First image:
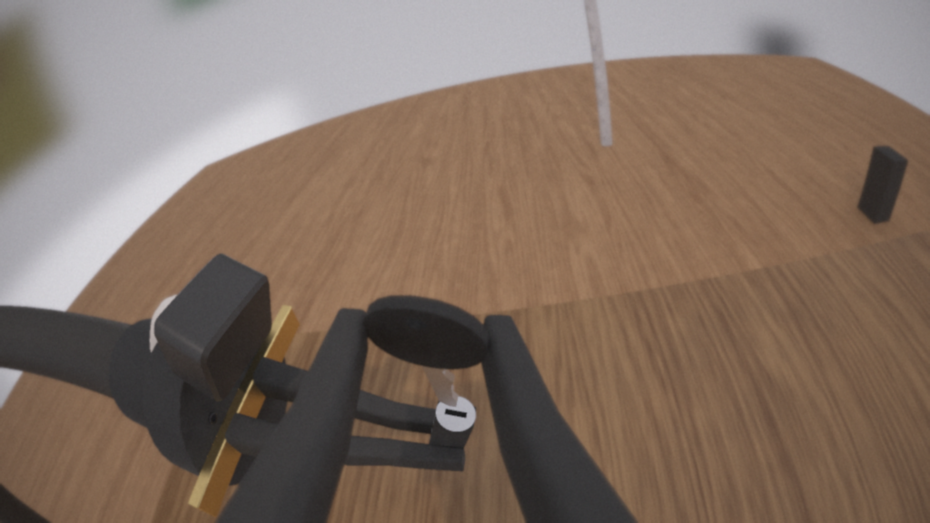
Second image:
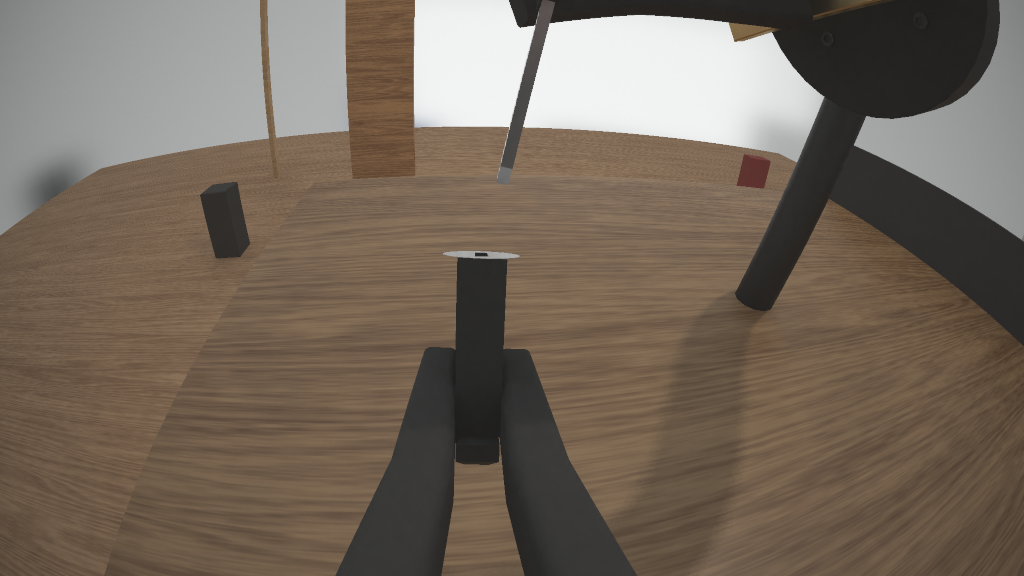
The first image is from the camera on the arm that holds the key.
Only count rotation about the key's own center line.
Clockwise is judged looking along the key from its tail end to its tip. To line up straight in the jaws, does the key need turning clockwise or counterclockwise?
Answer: Counterclockwise

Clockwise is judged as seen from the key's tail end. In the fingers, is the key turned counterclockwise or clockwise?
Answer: Clockwise

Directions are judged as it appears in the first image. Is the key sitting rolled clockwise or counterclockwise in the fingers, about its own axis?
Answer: Clockwise

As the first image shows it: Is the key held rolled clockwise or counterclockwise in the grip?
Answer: Clockwise
